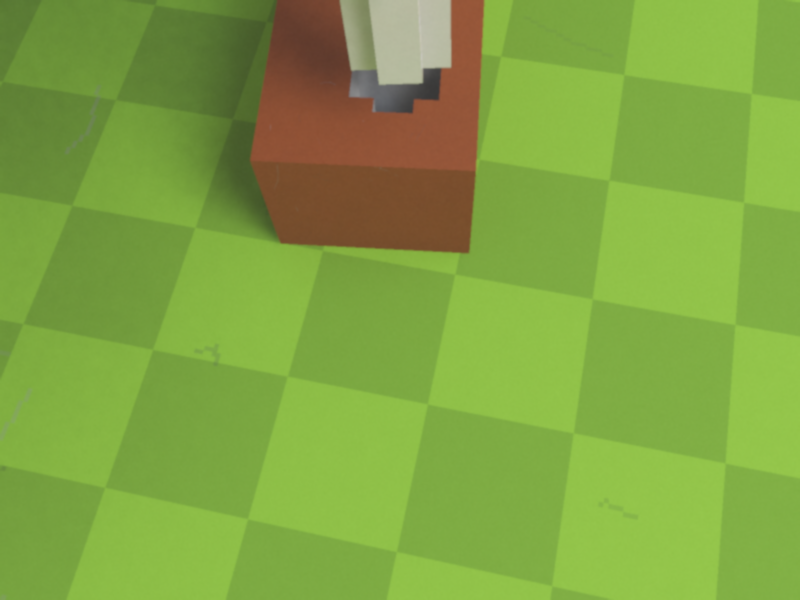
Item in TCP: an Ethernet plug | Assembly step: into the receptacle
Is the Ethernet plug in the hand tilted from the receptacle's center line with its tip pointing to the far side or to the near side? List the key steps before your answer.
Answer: If it were straight, the Ethernet plug would be seen about 40° from end-on
It's seen about 42° from end-on
Its upper end leans 42 - 40 = 2° to the far side, so its tip points to the near side
So: Near side

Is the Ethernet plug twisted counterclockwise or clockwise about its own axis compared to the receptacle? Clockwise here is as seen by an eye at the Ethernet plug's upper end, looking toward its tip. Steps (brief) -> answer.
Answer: Across its tip, its midline runs from (352, 49) to (450, 46)
Matched to the receptacle, that would run from (352, 47) to (450, 49)
So it's rolled about 4° counterclockwise
So: Counterclockwise

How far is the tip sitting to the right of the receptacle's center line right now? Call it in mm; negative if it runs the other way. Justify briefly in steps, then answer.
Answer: Tip at (401, 48), receptacle at (396, 77)
Gap along the axis ≈ 11.7 mm
Pushed straight in, it lands at (404, 107)
Its miss has a component of 6.8 px right
Scale that way ≈ 7.59 px/mm
Offset = 6.8 / 7.59 = 0.9 mm
So: +0.9

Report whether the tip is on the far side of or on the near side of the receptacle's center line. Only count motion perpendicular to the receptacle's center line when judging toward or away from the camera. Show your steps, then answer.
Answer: Tip at (401, 48), receptacle at (396, 77)
Gap along the axis ≈ 11.7 mm
Pushed straight in, it lands at (404, 107)
Its miss has a component of 30.8 px to the near side
Scale that way ≈ 6.25 px/mm
Offset = 30.8 / 6.25 = 4.9 mm
So: Near side

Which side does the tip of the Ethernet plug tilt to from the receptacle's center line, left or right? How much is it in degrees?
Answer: Right, 1°

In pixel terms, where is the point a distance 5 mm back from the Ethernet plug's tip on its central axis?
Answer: (398, 17)

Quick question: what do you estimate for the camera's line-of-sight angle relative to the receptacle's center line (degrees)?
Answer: 38°

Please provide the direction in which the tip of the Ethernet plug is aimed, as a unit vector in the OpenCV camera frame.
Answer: [0.06, 0.43, 0.90]

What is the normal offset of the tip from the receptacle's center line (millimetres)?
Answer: 5.0 mm
